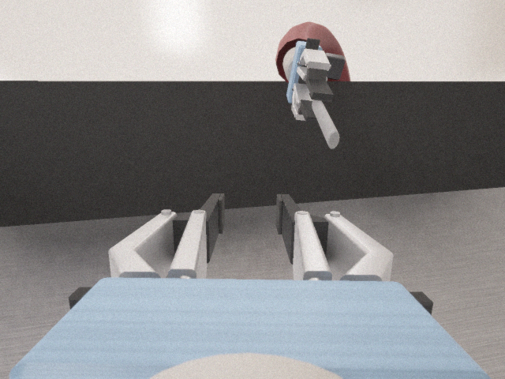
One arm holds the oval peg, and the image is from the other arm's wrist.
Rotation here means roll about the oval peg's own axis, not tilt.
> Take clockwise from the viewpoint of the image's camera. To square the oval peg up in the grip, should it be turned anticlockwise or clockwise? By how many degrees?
clockwise, 8 degrees
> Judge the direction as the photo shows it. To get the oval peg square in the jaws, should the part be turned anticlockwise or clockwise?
clockwise
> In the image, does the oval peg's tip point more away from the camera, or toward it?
toward
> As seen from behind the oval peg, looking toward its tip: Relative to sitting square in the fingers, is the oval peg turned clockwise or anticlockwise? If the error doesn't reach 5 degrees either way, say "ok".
clockwise
